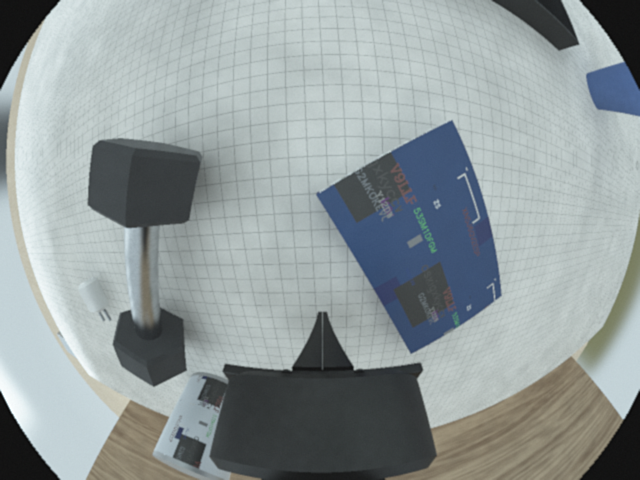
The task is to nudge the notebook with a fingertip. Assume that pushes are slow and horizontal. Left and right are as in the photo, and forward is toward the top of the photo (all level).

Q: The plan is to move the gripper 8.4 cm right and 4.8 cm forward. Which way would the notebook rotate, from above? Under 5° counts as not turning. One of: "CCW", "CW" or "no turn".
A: no turn

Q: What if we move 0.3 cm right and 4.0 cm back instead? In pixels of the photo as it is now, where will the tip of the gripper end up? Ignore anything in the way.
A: (326, 353)

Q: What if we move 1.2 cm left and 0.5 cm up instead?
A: (305, 318)
